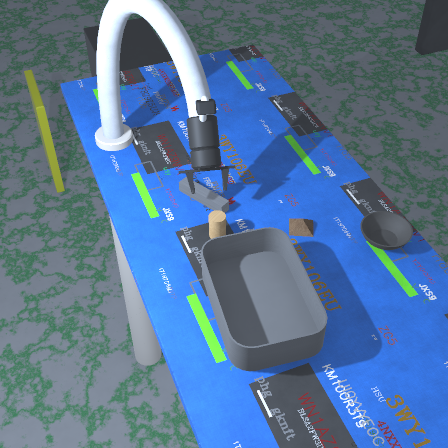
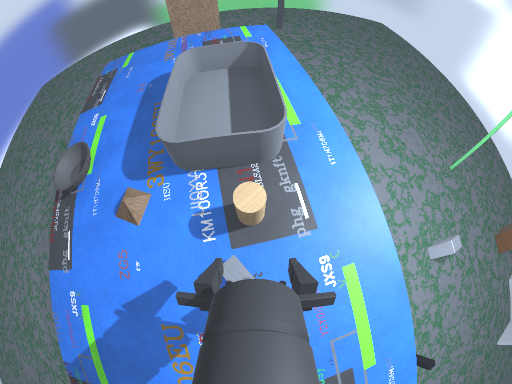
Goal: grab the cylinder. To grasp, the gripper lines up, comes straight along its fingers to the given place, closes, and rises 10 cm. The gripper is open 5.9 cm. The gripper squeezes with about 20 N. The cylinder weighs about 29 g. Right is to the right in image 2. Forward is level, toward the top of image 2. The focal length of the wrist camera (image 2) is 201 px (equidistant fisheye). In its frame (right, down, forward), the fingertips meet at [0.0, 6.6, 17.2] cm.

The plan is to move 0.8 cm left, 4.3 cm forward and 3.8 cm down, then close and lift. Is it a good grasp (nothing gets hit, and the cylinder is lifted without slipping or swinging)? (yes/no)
no

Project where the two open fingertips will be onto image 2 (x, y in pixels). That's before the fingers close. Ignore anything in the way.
[223, 229] and [274, 229]
